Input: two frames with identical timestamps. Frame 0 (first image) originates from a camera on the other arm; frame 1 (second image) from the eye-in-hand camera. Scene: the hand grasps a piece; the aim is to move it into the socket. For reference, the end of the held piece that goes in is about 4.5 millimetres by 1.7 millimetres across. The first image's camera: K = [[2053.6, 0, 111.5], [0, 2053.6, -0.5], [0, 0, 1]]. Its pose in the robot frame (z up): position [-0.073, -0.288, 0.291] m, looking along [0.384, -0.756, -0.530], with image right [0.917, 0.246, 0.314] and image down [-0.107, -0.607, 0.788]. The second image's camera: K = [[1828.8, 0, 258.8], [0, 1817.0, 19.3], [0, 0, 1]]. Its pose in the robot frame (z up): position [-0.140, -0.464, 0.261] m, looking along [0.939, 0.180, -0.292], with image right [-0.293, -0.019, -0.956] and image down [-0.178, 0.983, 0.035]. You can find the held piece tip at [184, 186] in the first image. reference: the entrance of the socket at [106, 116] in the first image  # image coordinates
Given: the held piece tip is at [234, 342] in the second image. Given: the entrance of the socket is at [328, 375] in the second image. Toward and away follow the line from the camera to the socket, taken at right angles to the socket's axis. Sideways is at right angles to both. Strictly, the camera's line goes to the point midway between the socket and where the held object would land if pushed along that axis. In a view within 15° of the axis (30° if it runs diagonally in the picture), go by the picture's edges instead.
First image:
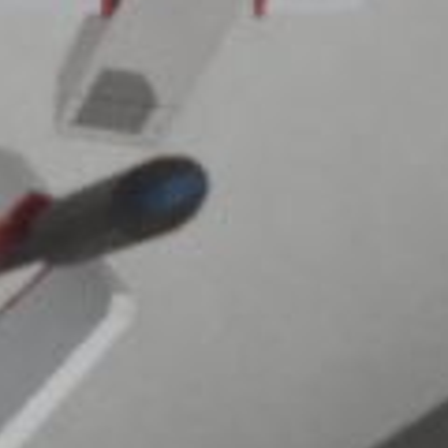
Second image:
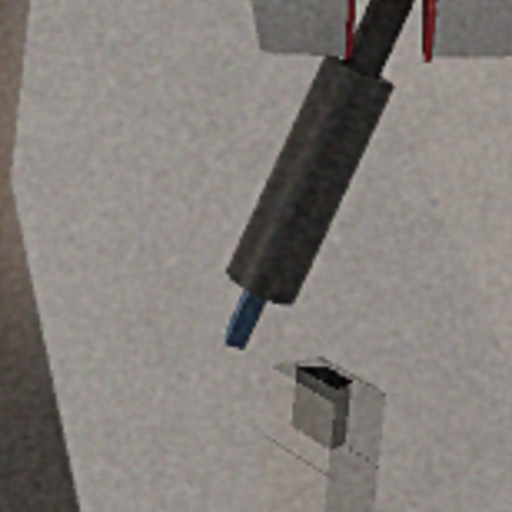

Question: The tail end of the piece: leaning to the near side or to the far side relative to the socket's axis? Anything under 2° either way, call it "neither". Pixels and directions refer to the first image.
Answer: Far side
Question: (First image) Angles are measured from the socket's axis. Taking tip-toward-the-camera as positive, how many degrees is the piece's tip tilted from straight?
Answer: 14 degrees
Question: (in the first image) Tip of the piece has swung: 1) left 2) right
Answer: 2
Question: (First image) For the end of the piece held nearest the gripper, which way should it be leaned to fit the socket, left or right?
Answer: right
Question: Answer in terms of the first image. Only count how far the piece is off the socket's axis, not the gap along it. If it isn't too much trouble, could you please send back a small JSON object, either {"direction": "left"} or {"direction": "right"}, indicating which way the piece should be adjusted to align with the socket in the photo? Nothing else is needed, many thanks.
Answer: {"direction": "left"}
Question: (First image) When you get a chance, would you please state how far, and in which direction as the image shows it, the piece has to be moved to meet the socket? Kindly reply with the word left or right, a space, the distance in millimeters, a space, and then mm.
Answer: left 8 mm
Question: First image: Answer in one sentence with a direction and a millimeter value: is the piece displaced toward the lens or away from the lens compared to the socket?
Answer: It is displaced 1 mm toward the lens.
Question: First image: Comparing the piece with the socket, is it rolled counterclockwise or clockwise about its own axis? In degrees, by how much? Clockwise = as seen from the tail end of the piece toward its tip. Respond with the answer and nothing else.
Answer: 35° clockwise
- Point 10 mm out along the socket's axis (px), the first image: [72, 179]
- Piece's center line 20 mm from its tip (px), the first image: [90, 222]
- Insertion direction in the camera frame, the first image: [0.27, -0.55, -0.79]
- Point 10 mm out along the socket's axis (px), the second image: [340, 251]
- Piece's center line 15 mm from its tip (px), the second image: [313, 169]
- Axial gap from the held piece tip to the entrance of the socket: 1 mm
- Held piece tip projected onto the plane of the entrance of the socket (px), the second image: [233, 355]
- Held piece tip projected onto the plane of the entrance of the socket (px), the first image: [188, 179]
